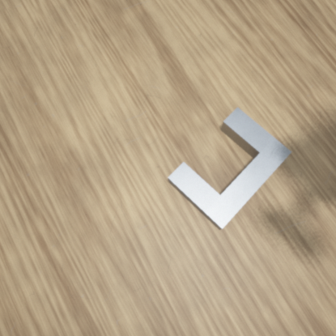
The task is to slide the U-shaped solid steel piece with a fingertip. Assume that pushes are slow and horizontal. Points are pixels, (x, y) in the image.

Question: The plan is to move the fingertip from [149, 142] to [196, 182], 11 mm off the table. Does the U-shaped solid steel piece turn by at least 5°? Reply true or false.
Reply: true
